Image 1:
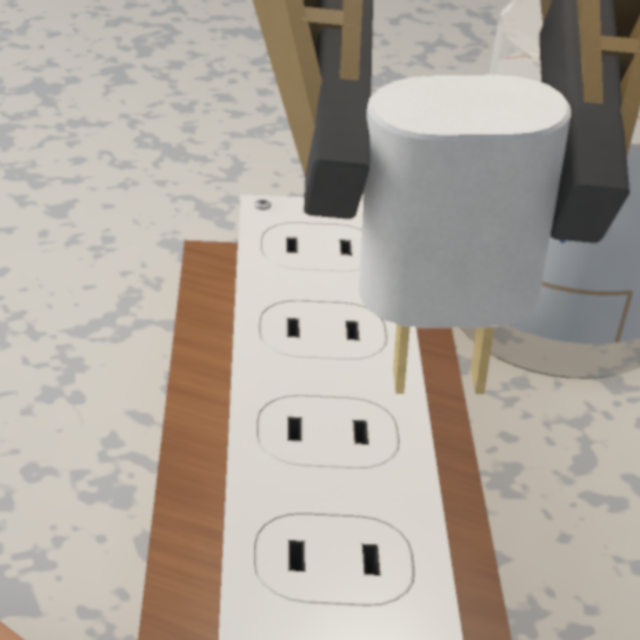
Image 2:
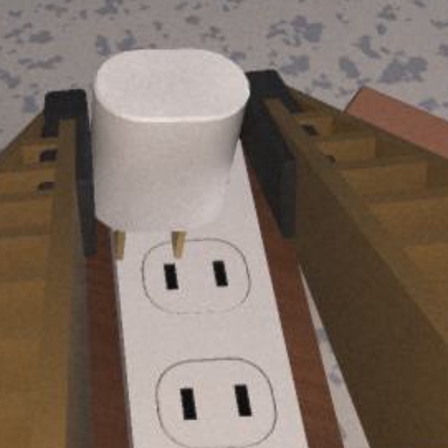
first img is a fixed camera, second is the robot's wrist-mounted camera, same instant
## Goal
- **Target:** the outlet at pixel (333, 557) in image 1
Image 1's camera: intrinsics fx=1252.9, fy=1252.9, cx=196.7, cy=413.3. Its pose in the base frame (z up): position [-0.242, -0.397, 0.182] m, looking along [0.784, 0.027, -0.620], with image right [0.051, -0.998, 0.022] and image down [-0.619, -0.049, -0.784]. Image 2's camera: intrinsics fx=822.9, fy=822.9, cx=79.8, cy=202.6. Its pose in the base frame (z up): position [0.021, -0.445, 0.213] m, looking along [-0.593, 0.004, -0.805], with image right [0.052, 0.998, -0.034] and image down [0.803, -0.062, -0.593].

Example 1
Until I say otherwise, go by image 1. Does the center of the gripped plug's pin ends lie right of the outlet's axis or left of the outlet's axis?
Right
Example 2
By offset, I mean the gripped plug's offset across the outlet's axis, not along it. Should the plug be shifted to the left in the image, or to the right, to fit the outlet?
It should be shifted to the left.
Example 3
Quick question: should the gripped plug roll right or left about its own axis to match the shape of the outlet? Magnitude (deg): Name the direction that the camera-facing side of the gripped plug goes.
0.0°
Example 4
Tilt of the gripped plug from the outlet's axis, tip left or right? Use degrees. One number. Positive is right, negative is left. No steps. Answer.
3.0
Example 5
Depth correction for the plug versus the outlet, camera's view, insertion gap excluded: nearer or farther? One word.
nearer
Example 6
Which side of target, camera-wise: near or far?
Far.
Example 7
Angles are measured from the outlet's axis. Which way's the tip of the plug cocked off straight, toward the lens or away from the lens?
Away
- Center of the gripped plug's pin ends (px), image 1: (437, 383)
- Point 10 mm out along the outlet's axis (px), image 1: (339, 514)
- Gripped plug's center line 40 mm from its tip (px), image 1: (462, 164)
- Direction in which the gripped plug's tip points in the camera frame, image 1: [0.04, 0.76, 0.65]
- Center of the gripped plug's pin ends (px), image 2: (147, 248)
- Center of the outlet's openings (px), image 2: (195, 275)
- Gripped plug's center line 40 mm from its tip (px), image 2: (166, 120)
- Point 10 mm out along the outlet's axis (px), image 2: (198, 253)
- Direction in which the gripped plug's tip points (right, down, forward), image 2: [-0.02, 0.63, 0.78]
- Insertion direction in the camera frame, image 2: [0.03, 0.59, 0.80]
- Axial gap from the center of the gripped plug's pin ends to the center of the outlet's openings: 0.030 m
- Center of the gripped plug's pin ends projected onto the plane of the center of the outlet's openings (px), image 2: (143, 314)
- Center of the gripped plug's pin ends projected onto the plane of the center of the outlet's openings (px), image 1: (413, 519)
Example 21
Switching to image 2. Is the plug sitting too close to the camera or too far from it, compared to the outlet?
Too close
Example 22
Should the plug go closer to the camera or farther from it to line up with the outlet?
Farther
